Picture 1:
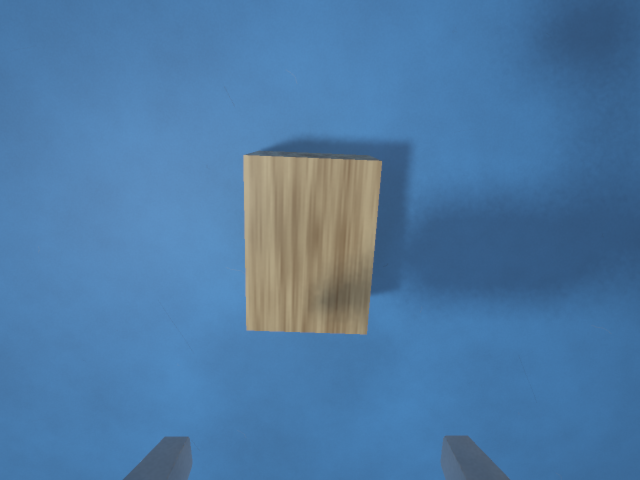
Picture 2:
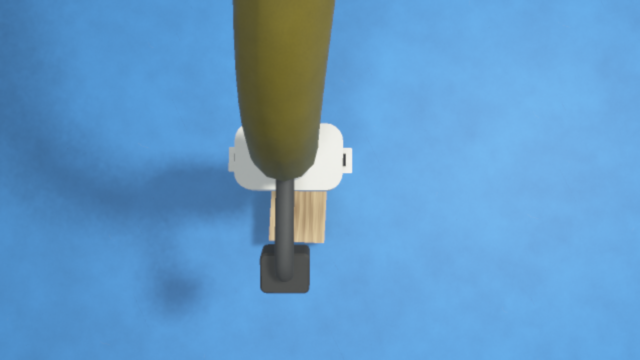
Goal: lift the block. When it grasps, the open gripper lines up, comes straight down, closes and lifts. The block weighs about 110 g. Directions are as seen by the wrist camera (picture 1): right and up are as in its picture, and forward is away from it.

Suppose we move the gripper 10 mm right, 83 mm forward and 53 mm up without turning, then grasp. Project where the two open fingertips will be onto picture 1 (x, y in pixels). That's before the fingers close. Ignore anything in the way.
(269, 248) and (405, 248)

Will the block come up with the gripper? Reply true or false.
false
